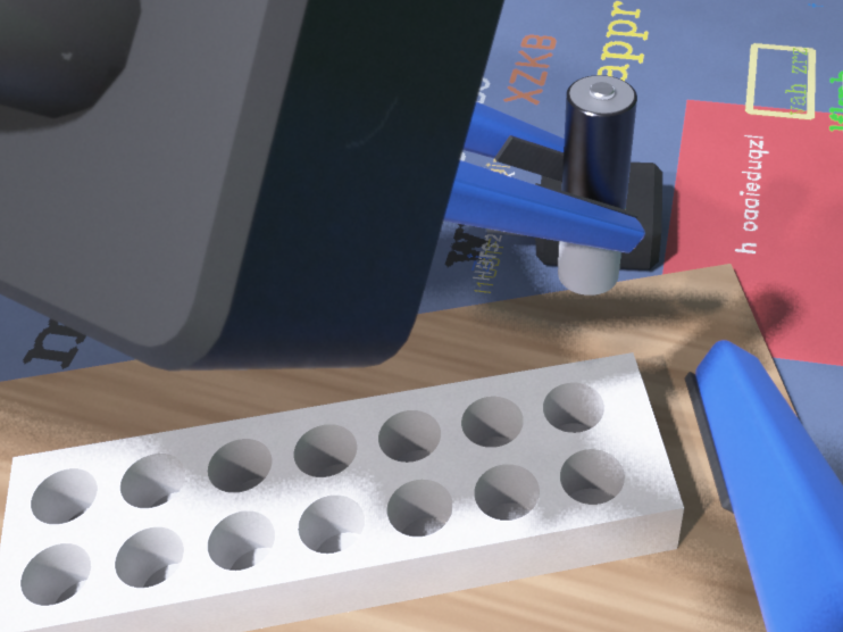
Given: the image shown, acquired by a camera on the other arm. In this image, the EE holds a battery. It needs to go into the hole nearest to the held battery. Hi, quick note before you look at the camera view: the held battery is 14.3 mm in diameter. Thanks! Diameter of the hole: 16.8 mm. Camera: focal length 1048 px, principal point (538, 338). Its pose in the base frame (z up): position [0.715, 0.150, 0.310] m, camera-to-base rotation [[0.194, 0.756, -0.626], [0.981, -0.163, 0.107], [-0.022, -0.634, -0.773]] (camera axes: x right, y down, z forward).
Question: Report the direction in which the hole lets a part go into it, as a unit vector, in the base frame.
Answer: [0.00, 0.00, -1.00]

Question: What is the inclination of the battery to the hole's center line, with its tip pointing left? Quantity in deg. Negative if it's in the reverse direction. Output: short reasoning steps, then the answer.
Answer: Tip at (588, 274)
50 mm back along its center line: (601, 93)
If it were straight, that would be at (592, 102)
The difference has a component of 9.9 px right
At about 5.03 px/mm, that's 9.9 / 5.03 = 2.0 mm
Its tail end leans asin(2.0 / 50) = 2° that way, so its tip points left
Answer: 2

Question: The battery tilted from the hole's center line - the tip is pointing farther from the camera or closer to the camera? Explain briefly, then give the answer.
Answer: Tip at (588, 274)
50 mm back along its center line: (601, 93)
If it were straight, that would be at (592, 102)
The difference has a component of 9.8 px farther from the camera
At about 3.15 px/mm, that's 9.8 / 3.15 = 3.1 mm
Its tail end leans asin(3.1 / 50) = 4° that way, so its tip points closer to the camera
Answer: closer

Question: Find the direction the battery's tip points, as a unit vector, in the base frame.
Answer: [0.05, -0.05, -1.00]

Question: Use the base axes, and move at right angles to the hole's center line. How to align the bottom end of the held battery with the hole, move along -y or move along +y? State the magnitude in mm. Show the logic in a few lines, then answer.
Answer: Move right ≈ -3.2 mm, along [0.23, 0.97, 0.00]
Move farther from the camera ≈ -1.2 mm, along [-0.97, 0.23, 0.00]
y: -3.2 × 0.97 + -1.2 × 0.23 = -3.4 mm
Answer: -y, 3.4 mm

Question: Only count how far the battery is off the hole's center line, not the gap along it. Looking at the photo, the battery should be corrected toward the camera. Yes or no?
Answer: Yes

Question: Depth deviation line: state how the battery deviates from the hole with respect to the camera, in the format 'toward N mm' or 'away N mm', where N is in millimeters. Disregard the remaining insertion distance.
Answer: away 1.2 mm
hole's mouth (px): (573, 407)
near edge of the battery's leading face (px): (588, 296)
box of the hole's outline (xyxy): [542, 382, 604, 432]
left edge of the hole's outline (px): (542, 406)
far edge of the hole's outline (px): (574, 382)
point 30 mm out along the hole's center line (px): (574, 337)
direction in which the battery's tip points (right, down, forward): [-0.02, 0.68, 0.73]

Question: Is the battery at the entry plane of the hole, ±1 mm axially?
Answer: no
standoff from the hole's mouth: 51.7 mm
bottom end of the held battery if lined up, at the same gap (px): (574, 278)
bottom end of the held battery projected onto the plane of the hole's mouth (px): (585, 403)
